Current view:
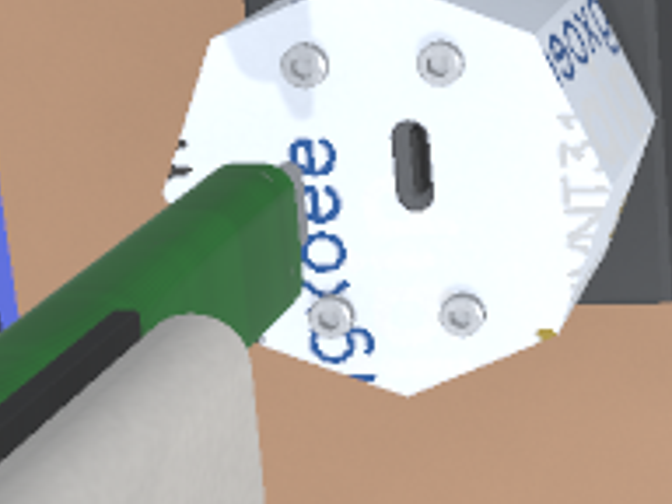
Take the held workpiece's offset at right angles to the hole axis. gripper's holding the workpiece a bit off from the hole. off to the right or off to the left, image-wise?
to the left
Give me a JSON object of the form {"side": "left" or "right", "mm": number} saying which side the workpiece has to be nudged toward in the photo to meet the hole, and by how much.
{"side": "right", "mm": 8}
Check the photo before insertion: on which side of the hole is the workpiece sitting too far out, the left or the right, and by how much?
The left, 8 mm
